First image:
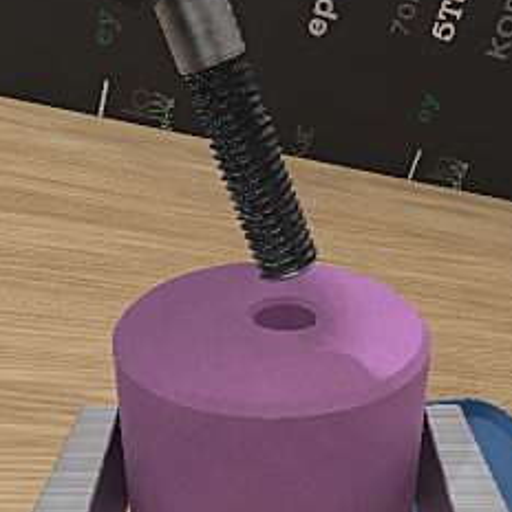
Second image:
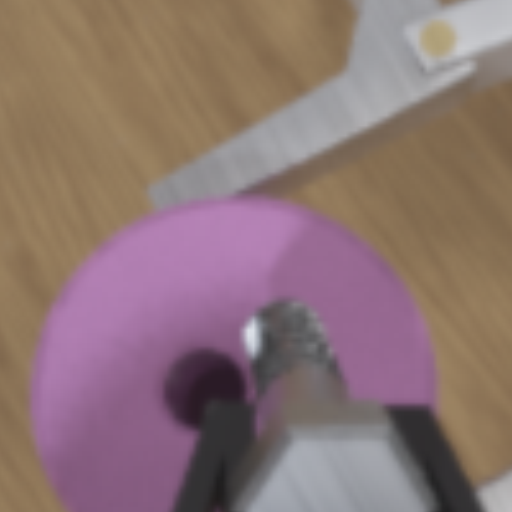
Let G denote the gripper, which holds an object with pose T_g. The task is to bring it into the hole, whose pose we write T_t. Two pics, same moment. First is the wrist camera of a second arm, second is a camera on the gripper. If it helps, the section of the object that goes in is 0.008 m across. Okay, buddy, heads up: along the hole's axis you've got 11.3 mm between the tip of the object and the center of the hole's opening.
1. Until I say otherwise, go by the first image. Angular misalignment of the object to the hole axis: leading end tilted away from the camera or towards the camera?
towards
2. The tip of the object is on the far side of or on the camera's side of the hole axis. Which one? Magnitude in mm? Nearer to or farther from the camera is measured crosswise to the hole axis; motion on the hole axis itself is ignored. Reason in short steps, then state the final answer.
Leading end at (290, 268), hole at (285, 312)
Gap along the axis ≈ 11.3 mm
Pushed straight in, it lands at (289, 347)
Its miss has a component of 34.7 px towards the camera
Scale that way ≈ 3.48 px/mm
Offset = 34.7 / 3.48 = 10.0 mm
Answer: camera's side, 10.0 mm
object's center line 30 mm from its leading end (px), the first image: (199, 24)
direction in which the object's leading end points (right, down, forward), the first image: [0.33, 0.86, 0.40]
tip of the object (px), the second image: (284, 335)
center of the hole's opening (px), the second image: (204, 389)
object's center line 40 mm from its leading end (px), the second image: (322, 463)
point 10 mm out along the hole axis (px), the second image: (197, 383)
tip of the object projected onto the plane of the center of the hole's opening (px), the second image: (286, 344)
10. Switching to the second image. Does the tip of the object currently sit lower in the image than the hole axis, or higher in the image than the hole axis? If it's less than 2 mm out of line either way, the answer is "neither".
higher
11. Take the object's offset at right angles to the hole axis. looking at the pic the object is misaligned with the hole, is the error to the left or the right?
to the right
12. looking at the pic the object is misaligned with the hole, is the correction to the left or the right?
to the left
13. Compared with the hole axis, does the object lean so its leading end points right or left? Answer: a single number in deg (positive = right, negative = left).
-5
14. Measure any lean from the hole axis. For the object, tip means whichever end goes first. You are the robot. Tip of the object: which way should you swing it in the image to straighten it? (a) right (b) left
a
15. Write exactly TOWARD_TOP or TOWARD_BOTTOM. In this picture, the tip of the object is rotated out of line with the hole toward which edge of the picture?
TOWARD_TOP
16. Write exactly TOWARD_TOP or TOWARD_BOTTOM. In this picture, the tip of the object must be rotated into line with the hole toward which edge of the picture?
TOWARD_BOTTOM
